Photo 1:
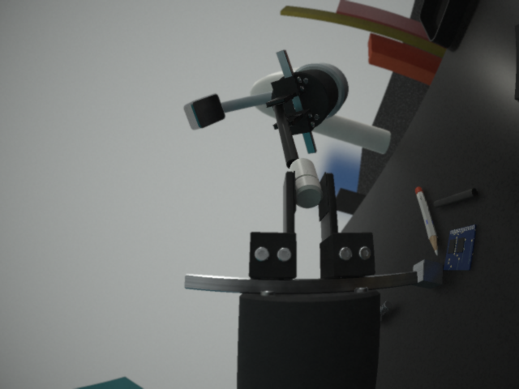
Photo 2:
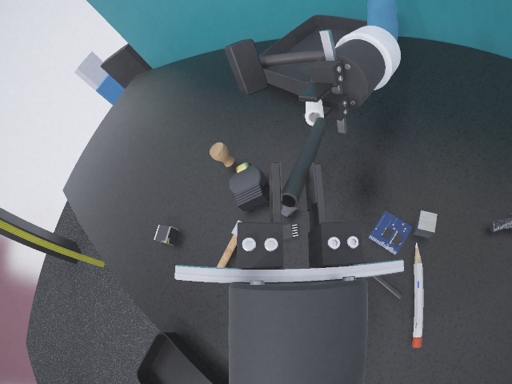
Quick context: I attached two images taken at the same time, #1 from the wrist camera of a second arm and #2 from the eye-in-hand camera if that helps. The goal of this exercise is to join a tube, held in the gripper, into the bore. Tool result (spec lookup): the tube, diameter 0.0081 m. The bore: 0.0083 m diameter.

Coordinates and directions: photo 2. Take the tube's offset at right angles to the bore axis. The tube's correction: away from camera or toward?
Away from the camera.
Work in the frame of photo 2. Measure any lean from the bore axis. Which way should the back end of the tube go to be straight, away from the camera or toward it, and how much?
Away from the camera, 4 degrees.
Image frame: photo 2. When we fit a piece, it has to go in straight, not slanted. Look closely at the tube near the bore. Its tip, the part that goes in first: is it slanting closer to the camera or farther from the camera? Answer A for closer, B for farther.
B
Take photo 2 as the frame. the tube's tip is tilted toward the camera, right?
no
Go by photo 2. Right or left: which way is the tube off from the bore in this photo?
It's off to the right.
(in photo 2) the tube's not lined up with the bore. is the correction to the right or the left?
to the left
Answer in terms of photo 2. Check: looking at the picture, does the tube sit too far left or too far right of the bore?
Too far right
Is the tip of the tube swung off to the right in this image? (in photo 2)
Yes.
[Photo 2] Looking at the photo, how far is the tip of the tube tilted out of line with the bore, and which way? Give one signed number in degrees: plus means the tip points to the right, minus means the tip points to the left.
13°
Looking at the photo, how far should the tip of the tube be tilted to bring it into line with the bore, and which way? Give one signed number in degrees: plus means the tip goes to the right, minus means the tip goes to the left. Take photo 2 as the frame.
-13°
